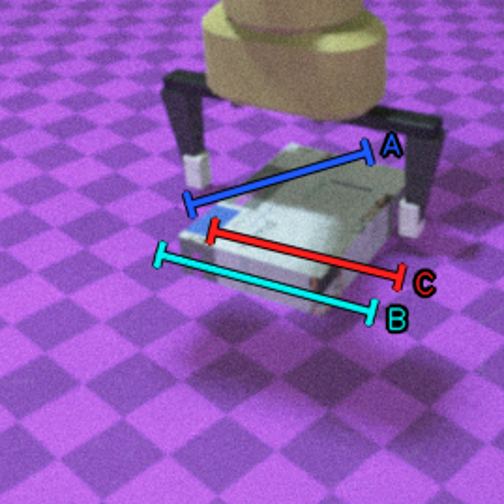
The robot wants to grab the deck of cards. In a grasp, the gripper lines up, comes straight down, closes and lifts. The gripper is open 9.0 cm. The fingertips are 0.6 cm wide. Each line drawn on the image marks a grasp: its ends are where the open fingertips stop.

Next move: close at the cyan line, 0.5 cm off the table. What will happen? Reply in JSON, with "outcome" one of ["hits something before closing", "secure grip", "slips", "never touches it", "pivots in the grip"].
{"outcome": "secure grip"}
